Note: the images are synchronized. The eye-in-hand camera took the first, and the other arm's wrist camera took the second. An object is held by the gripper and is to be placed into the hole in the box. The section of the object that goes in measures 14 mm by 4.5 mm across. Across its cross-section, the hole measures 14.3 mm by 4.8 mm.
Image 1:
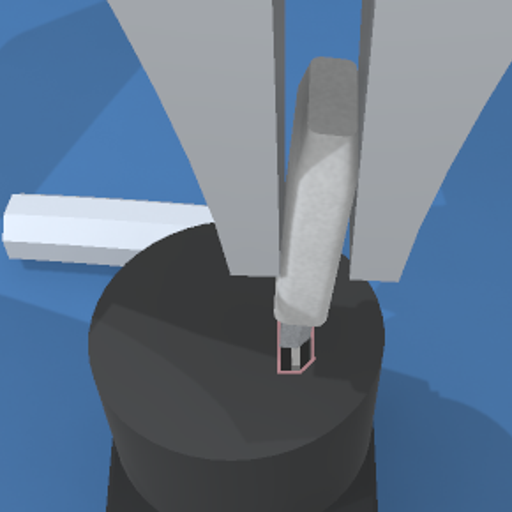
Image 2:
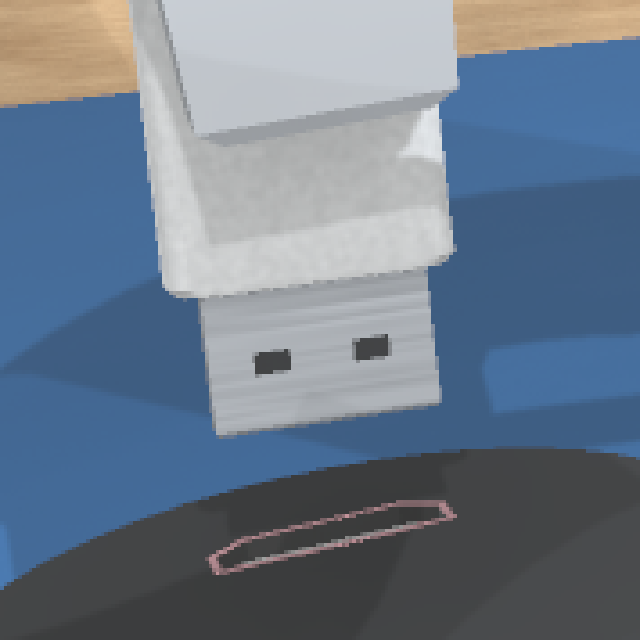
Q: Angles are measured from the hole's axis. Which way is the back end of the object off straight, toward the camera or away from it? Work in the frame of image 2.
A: Away from the camera, by 5.3°.
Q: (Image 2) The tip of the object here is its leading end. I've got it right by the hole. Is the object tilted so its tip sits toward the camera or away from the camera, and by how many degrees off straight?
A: Tip toward the camera, 5.3°
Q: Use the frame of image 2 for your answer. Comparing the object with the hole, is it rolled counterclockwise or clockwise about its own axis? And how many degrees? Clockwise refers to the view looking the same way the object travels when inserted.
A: Clockwise, 2.8°
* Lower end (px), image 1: (296, 310)
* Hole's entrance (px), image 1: (295, 333)
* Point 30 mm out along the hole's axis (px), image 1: (297, 203)
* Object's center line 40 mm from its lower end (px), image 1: (327, 125)
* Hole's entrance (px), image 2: (329, 533)
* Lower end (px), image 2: (326, 416)
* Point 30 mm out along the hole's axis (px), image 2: (249, 73)
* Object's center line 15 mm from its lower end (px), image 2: (298, 181)
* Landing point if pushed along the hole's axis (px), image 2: (345, 529)
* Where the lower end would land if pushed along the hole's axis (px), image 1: (295, 338)
